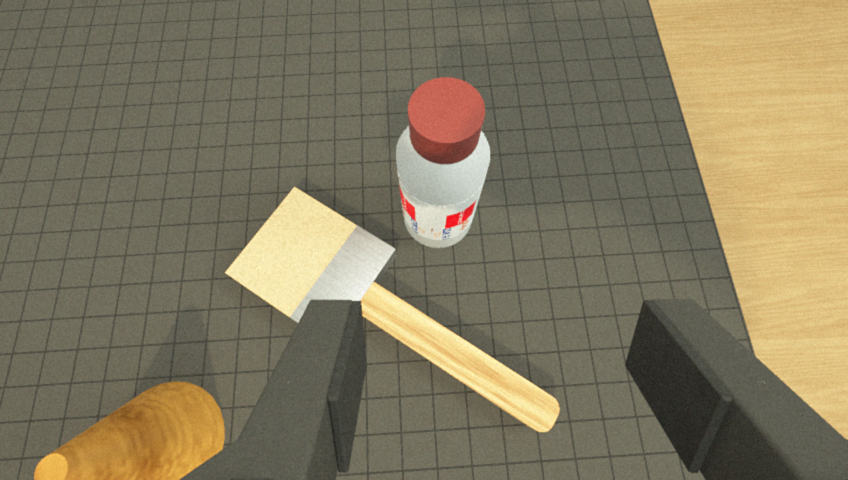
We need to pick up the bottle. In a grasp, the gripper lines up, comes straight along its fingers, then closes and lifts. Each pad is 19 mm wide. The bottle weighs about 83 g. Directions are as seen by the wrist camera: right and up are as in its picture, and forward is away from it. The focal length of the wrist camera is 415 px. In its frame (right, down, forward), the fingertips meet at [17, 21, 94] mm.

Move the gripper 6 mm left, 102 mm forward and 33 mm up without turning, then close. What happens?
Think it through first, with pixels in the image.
Open fingertips: [381, 214] and [510, 214]
Their height above the table: 49 mm
Way in: clear.
The fingers overlap it by 11 mm from their tips.
They meet a corner or a slope.
That's too steep for friction to hold.
Answer: It slips out as the fingers close.

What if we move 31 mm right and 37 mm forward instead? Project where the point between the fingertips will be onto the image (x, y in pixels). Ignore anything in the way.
[576, 306]

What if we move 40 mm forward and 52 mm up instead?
[476, 146]

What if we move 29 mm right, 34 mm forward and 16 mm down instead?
[573, 361]

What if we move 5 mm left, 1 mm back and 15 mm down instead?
[479, 403]
